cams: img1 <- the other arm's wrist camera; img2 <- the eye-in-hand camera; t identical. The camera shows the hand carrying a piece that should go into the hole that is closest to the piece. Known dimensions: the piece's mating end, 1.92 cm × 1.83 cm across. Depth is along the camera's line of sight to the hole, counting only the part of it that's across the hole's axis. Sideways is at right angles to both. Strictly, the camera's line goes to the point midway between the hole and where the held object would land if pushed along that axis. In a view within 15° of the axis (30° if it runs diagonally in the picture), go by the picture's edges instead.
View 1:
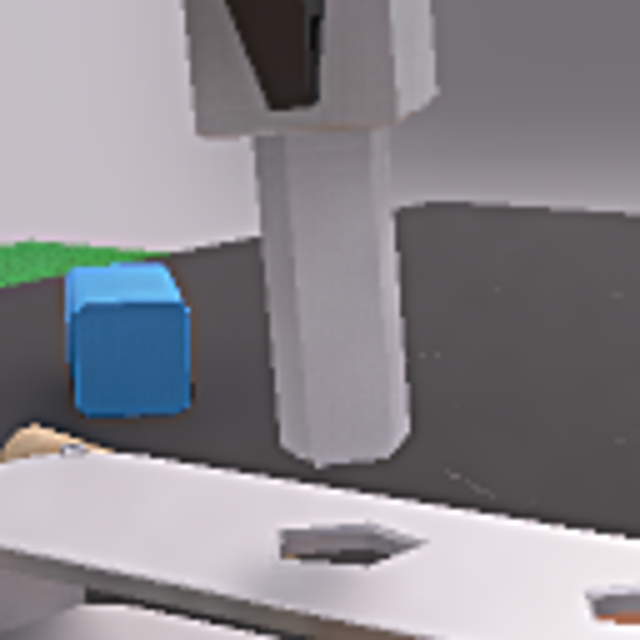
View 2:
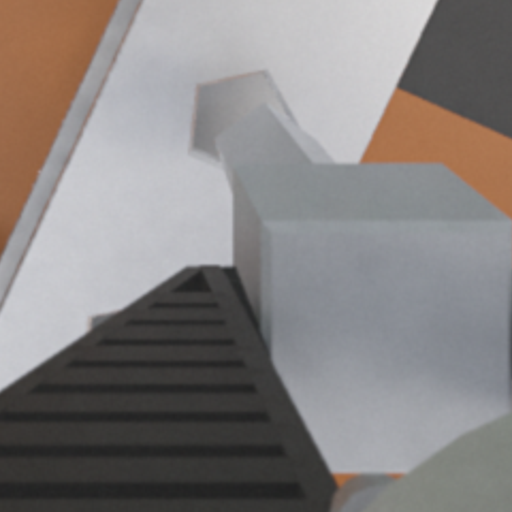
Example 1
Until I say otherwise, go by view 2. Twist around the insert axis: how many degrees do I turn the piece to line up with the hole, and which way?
24°, clockwise
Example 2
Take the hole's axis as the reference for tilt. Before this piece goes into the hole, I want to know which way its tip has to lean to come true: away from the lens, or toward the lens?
Toward the lens
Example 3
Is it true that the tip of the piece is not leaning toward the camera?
Yes
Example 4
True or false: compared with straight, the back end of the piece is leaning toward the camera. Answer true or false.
true
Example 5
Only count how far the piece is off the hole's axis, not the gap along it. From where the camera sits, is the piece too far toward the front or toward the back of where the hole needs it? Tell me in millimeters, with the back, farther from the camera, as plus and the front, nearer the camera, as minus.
+1.3 mm
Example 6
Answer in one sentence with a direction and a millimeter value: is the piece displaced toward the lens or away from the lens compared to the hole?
It is displaced 1.3 mm away from the lens.
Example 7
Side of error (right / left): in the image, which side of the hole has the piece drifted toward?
Right
